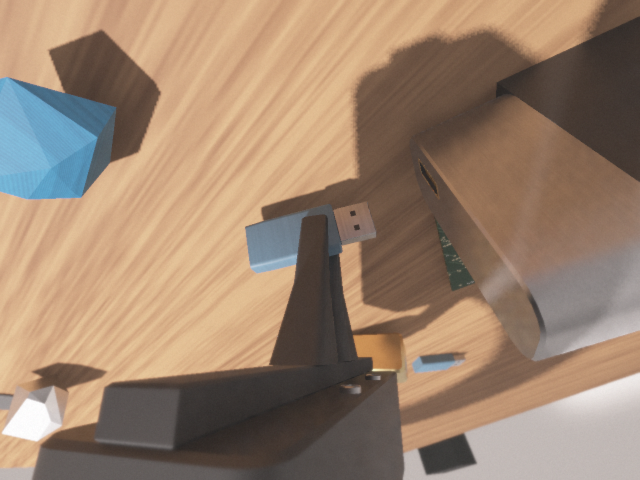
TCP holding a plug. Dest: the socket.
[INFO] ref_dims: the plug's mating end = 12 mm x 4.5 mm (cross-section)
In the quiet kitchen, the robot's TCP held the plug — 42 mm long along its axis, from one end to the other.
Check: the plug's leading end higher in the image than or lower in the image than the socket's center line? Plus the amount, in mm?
Lower, 5.0 mm
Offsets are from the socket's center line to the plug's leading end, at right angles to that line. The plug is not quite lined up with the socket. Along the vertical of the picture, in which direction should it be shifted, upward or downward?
Upward
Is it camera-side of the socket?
No.
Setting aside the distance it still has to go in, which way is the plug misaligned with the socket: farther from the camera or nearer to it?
Farther
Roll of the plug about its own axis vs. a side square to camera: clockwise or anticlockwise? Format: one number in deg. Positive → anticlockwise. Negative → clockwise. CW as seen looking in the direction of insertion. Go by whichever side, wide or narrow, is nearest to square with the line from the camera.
24
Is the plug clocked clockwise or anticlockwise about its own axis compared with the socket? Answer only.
Clockwise
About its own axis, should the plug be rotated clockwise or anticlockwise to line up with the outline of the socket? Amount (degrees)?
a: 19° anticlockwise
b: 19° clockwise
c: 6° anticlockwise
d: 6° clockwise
a
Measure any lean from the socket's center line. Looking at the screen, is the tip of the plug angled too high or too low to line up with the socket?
Too low
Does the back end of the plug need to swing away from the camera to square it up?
Yes
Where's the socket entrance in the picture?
[428, 178]
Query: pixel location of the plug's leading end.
[371, 219]
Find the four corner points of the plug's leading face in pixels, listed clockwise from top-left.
[366, 200], [376, 232], [376, 237], [367, 206]
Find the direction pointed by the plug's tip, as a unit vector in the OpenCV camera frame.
[0.97, -0.25, -0.06]
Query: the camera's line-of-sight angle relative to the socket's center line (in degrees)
78°
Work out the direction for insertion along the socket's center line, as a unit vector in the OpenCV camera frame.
[0.91, -0.38, -0.18]
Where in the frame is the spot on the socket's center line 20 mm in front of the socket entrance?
[367, 204]
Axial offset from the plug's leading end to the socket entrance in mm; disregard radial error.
20.5 mm
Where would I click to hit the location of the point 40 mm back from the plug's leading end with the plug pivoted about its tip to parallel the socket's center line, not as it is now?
[266, 262]
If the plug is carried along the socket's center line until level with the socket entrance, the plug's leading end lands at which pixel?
[431, 194]
